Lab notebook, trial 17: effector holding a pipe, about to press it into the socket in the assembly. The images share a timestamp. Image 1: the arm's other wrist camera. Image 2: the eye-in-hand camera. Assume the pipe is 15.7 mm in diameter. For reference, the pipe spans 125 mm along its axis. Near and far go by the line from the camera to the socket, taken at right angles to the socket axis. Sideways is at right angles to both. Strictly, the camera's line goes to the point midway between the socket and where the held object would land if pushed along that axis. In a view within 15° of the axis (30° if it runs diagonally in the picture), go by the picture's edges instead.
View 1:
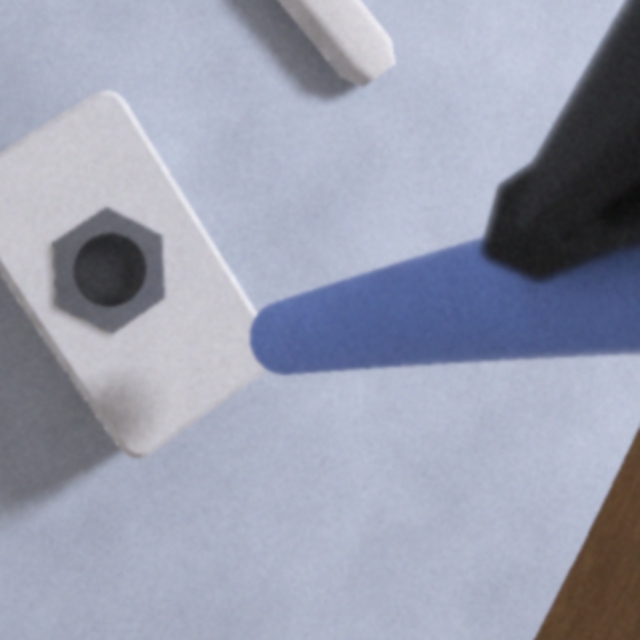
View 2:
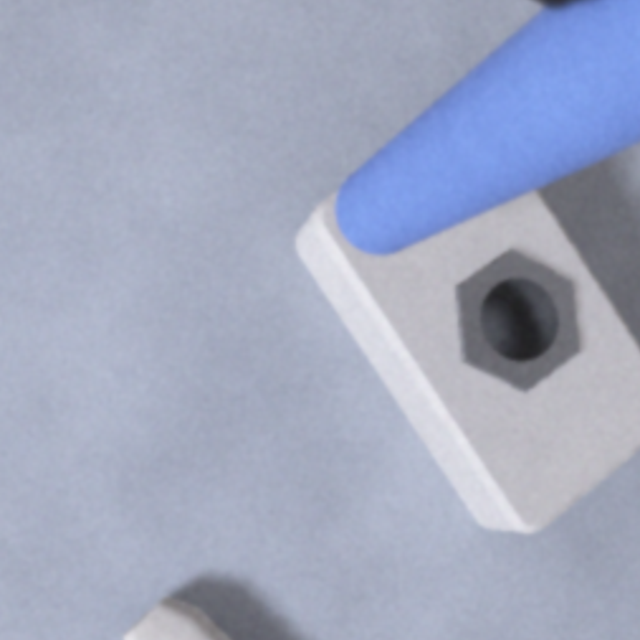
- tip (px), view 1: [285, 337]
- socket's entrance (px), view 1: [110, 269]
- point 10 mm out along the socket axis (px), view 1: [115, 267]
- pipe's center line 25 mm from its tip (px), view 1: [329, 329]
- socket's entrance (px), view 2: [520, 319]
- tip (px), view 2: [379, 210]
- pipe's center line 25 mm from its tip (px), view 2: [418, 184]
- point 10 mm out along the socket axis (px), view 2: [539, 311]
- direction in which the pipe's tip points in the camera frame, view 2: [-0.20, 0.09, 0.97]
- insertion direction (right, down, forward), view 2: [-0.21, 0.18, 0.96]
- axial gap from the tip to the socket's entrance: 23 mm
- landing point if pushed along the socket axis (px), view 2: [350, 239]
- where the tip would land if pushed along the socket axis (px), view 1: [253, 335]
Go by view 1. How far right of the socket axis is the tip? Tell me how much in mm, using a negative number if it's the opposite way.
34
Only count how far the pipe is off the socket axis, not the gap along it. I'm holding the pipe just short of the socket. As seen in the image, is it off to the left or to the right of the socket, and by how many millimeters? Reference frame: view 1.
To the right, 34 mm
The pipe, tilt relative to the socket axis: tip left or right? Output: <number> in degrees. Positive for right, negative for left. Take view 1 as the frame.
-1
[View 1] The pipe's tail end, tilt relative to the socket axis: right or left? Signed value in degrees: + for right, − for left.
1
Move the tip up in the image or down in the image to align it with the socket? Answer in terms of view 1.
up
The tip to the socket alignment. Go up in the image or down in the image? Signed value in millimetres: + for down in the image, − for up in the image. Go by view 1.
-16
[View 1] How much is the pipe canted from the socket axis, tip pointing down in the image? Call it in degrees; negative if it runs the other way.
5
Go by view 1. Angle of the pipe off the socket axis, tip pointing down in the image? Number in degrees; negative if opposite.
5
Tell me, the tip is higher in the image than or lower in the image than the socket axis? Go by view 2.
higher
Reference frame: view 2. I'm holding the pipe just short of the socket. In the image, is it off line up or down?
up
